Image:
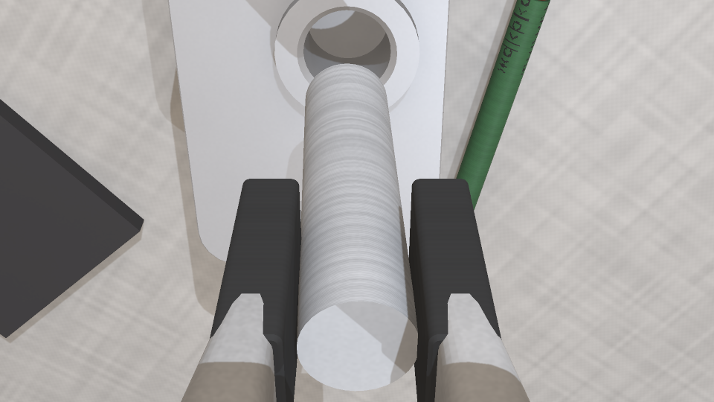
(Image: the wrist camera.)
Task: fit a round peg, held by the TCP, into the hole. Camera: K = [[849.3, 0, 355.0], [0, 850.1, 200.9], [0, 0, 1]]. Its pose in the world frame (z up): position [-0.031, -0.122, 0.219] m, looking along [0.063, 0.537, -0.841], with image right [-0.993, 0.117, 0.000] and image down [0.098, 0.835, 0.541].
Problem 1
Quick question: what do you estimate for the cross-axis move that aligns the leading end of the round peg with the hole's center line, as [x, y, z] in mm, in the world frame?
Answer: [-0.2, -1.5, 0.0]

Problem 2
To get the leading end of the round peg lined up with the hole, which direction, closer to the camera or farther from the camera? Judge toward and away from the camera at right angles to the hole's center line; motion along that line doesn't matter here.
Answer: Closer

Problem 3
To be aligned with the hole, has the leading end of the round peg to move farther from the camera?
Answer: No

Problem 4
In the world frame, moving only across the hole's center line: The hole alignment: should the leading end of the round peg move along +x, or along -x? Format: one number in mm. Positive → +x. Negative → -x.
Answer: 0

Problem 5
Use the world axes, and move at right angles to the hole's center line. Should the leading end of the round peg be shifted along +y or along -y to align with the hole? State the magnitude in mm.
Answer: -y, 2 mm

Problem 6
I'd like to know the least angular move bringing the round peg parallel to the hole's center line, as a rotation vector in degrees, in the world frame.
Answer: [2, 2, 0]

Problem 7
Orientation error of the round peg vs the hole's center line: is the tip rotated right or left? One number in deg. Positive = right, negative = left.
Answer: -2

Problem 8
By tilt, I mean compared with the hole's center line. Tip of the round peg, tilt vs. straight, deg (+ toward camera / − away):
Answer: 2°

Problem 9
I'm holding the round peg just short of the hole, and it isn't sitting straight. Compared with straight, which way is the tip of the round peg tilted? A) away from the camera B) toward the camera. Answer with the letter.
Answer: B

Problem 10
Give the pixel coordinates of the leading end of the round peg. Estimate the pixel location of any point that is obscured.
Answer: [346, 101]

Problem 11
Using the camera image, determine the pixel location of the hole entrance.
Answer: [347, 54]

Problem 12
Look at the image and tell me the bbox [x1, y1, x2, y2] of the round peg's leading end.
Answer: [305, 63, 386, 136]

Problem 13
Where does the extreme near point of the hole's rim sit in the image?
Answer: [347, 12]

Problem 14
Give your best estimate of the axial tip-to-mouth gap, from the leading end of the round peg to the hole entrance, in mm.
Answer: 19 mm

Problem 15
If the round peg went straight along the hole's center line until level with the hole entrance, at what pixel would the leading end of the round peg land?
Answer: [347, 61]

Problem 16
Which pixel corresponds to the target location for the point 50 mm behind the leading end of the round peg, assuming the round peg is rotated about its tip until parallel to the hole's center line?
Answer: [343, 251]
